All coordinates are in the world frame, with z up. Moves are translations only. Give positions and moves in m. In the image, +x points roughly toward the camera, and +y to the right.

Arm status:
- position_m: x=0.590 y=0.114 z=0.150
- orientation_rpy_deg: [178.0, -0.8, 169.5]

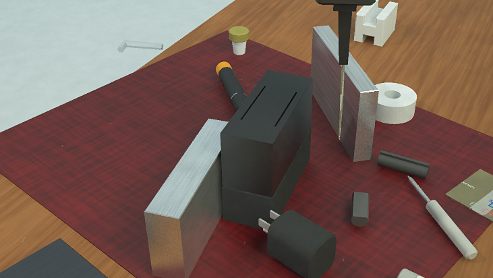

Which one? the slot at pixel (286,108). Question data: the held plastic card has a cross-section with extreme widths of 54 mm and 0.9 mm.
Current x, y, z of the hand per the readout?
x=0.590 y=0.114 z=0.150
